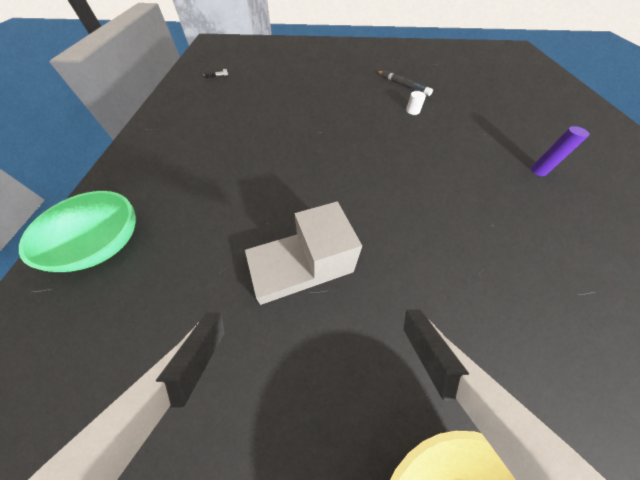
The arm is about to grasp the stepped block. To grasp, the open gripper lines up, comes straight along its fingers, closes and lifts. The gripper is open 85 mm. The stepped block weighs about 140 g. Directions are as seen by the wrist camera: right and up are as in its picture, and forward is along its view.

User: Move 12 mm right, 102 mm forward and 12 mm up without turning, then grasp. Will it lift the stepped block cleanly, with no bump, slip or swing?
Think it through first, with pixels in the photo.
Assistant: Open fingertips: [283, 269] and [376, 268]
Their height above the table: 19 mm
Way in: a finger hits the stepped block at [281, 277].
Answer: No.

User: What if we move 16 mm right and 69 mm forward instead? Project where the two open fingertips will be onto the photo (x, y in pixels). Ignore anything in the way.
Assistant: [282, 290] and [392, 289]

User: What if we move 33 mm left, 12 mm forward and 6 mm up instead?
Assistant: [168, 302] and [332, 300]

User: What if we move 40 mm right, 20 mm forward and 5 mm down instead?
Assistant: [310, 319] and [461, 317]

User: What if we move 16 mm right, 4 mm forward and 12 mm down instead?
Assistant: [259, 344] and [433, 341]

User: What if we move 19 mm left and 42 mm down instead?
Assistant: [183, 413] and [364, 408]

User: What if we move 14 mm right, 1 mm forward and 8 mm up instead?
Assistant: [254, 304] and [432, 301]

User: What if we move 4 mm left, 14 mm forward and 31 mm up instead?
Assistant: [226, 253] and [387, 252]

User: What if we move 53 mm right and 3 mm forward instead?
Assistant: [335, 320] and [509, 317]
